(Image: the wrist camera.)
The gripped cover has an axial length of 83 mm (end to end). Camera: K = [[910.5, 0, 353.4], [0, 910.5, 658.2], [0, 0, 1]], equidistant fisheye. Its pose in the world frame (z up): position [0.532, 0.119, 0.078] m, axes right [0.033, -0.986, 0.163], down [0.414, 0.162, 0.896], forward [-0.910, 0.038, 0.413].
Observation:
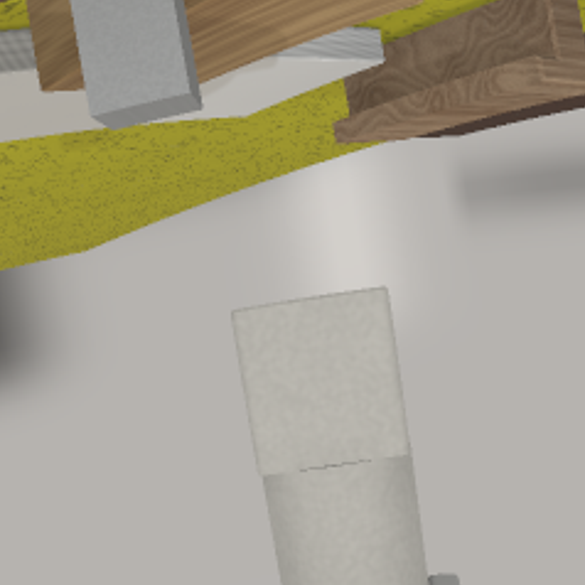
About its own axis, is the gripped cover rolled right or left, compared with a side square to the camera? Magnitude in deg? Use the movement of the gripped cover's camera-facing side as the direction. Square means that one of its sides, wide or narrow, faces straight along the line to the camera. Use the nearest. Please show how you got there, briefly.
Across its leading end, its midline runs from x=238, y=309 to x=385, y=287
Square to the camera, that would run from x=237, y=309 to x=385, y=287
So it's rolled about 2° left
Answer: left, 2°
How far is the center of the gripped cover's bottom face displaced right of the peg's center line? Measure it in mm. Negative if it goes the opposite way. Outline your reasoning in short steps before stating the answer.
Leading end at x=311, y=297, peg at x=149, y=112
Gap along the axis ≈ 23.3 mm
Pushed straight on, it lands at x=272, y=79
Its miss has a component of 126.9 px right
Scale that way ≈ 9.89 px/mm
Offset = 126.9 / 9.89 = 12.8 mm
Answer: 12.8
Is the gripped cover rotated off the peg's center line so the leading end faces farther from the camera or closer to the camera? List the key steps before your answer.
Leading end at x=311, y=297
20 mm back along its center line: x=340, y=486
If it were straight, that would be at x=344, y=484
The difference has a component of 1.9 px closer to the camera
At about 2.29 px/mm, that's 1.9 / 2.29 = 0.8 mm
Its rear end leans asin(0.8 / 20) = 2° that way, so its leading end points farther from the camera
Answer: farther
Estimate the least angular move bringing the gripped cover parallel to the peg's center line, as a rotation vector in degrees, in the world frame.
[1, -2, 0]
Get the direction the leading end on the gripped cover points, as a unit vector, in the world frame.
[-0.04, -0.02, -1.00]
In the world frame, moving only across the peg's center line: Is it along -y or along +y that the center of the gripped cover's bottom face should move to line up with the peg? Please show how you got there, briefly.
Move right ≈ -12.8 mm, along [-0.09, -1.00, 0.00]
Move farther from the camera ≈ 4.7 mm, along [-1.00, 0.09, 0.00]
y: -12.8 × -1.0 + 4.7 × 0.09 = 13.2 mm
Answer: +y
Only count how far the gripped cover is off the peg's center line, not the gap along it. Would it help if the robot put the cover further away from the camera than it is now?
Yes
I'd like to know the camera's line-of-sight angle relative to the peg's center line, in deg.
78°
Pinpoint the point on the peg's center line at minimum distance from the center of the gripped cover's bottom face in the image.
x=189, y=320
